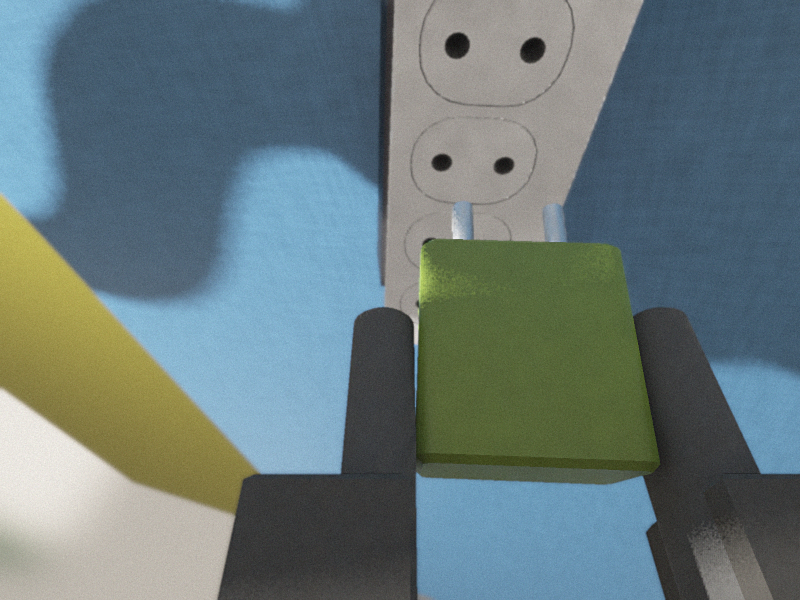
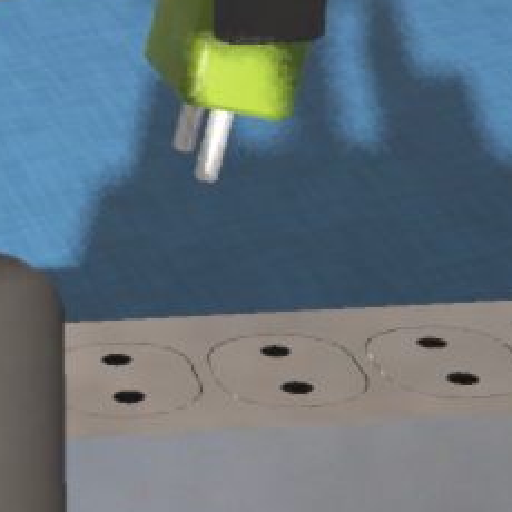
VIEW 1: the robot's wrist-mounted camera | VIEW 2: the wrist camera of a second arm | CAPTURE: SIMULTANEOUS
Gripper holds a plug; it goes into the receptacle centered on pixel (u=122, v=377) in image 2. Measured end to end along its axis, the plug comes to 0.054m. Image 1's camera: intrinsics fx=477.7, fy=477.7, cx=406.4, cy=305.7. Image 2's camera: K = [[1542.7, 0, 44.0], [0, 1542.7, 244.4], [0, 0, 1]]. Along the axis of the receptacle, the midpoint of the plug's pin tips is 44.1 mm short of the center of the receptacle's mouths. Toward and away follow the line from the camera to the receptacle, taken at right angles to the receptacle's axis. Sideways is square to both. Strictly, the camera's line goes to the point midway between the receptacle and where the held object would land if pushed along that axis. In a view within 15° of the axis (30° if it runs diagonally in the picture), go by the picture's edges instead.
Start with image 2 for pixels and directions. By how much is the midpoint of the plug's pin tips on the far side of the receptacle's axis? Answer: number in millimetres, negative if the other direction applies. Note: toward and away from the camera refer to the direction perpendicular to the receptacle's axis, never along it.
2.5
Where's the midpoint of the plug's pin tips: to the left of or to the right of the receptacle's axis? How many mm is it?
13.9 mm right
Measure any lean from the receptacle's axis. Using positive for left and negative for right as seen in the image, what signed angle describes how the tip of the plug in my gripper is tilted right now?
13.4°
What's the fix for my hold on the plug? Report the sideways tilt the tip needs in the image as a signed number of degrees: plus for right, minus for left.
13.4°
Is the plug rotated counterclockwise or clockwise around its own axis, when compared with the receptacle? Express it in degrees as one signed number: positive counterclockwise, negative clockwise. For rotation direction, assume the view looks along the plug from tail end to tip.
3.3
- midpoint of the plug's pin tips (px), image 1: (507, 206)
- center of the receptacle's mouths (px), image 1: (495, 48)
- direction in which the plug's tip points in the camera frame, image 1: [0.04, -0.90, 0.44]
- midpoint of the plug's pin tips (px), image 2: (193, 164)
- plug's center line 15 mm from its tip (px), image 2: (212, 90)
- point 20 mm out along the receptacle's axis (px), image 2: (122, 284)
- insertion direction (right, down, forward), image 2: [0.02, 0.95, 0.32]
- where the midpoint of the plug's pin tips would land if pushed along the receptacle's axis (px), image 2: (191, 373)
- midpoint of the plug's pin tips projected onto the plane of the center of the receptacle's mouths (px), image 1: (485, 102)
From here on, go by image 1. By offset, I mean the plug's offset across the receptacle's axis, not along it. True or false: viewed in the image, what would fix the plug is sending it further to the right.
True
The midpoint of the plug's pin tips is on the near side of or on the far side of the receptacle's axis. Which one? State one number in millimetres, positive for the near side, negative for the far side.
-13.1
